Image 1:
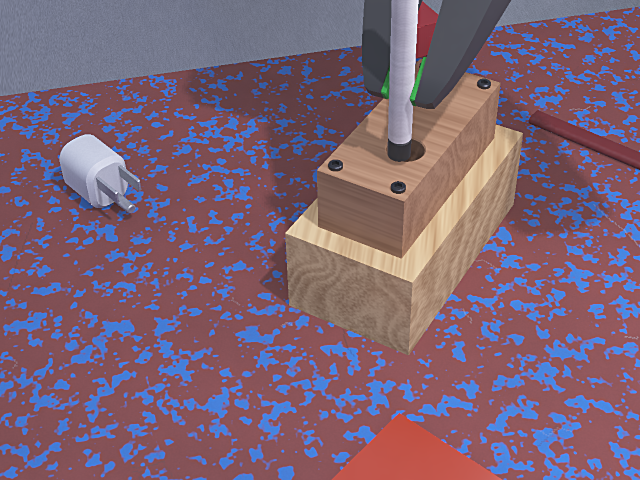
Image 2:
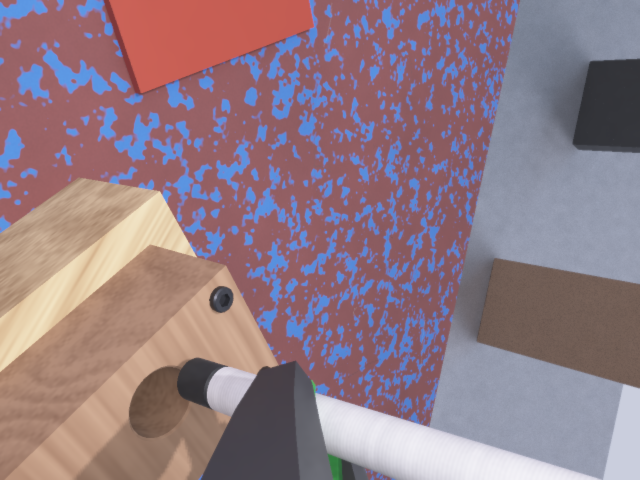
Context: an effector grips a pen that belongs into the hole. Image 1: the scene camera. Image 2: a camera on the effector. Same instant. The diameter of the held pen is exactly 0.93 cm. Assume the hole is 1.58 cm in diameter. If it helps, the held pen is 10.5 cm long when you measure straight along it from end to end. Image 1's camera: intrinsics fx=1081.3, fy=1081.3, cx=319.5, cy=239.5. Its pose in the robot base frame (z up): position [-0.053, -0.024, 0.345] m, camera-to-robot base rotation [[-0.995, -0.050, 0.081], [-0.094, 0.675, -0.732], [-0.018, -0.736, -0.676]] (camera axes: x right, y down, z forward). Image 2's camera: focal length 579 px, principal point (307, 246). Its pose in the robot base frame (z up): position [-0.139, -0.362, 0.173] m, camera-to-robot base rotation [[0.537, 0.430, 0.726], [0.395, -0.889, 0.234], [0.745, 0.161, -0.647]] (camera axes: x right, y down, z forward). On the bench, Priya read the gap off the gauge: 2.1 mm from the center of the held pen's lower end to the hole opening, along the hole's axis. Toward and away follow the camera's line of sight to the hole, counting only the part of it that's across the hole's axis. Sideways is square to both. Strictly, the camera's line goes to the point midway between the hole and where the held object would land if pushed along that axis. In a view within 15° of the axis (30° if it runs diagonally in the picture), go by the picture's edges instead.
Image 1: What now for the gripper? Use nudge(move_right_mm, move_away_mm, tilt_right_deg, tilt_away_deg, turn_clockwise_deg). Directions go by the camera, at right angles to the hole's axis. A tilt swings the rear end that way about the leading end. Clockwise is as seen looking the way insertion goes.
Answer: nudge(2.5, 7.2, 0, 5, 0)
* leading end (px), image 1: (399, 155)
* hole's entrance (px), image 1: (405, 149)
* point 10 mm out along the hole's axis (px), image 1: (406, 129)
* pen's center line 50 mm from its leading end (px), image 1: (402, 56)
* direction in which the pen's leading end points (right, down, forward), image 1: [0.03, 0.67, 0.74]
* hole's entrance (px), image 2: (162, 403)
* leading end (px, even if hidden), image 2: (191, 377)
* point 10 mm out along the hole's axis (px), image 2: (191, 419)
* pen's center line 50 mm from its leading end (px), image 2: (387, 444)
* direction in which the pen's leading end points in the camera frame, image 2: [-0.78, -0.08, 0.62]
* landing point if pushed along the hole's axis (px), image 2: (185, 374)
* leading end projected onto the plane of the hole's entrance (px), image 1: (398, 159)
